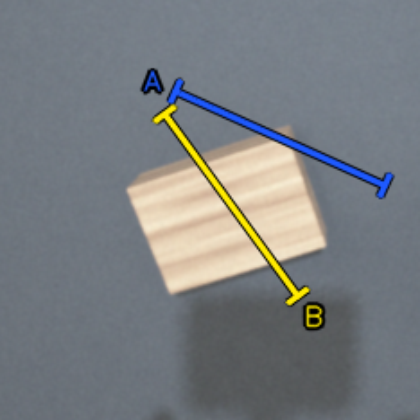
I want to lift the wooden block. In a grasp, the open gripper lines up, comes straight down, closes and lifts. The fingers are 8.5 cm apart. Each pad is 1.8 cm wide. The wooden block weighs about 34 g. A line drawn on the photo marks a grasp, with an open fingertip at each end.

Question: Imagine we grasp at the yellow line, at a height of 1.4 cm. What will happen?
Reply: It's held firmly, and lifts cleanly.
